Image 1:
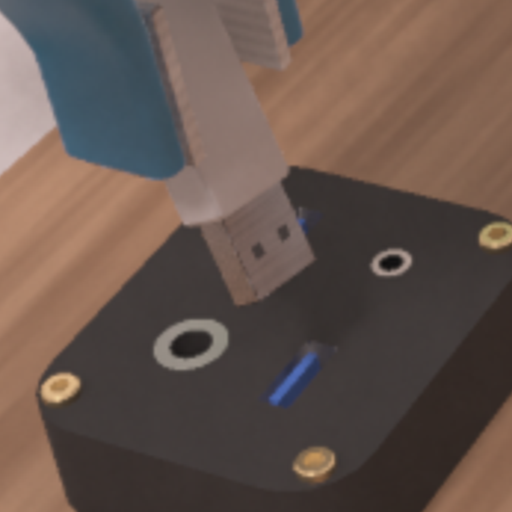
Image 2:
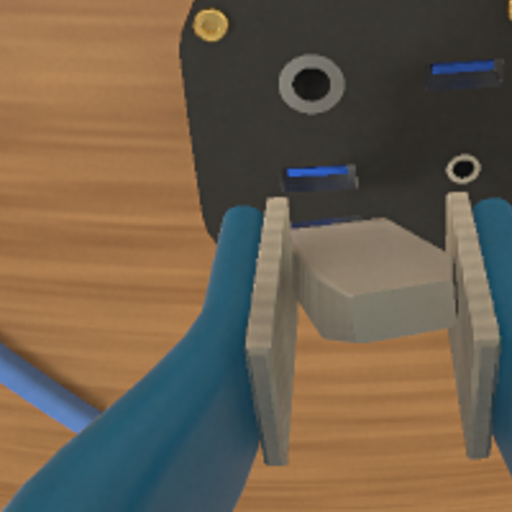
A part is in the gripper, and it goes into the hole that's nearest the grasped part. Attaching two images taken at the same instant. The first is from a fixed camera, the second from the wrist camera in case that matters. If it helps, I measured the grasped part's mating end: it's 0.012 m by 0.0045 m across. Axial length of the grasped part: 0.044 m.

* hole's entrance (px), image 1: [298, 373]
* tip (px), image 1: [276, 284]
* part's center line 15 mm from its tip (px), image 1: [229, 179]
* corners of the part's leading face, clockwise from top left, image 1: [235, 307], [293, 265], [317, 260], [260, 302]
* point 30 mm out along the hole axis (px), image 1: [255, 195]
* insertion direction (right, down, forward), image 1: [0.11, 0.84, 0.54]
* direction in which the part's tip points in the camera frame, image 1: [0.39, 0.91, 0.15]
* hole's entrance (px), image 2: [318, 178]
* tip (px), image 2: [320, 234]
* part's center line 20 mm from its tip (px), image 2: [349, 262]
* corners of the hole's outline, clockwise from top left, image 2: [279, 168], [355, 164], [357, 189], [281, 192]
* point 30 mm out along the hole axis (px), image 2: [321, 298]
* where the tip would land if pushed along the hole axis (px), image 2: [318, 178]
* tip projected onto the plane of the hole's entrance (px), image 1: [298, 373]

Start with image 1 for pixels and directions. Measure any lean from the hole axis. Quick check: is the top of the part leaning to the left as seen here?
Yes.

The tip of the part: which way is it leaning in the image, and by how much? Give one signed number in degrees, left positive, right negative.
-11°

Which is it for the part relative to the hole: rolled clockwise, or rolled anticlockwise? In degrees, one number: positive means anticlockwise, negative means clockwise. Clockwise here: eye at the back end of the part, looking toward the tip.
0

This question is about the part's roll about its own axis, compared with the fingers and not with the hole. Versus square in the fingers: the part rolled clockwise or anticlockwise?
anticlockwise

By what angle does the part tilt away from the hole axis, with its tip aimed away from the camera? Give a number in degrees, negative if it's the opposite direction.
-26

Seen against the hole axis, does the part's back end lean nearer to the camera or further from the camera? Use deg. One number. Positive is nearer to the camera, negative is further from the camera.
-26

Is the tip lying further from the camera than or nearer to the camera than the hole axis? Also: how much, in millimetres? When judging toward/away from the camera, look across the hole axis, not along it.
0.1 mm further
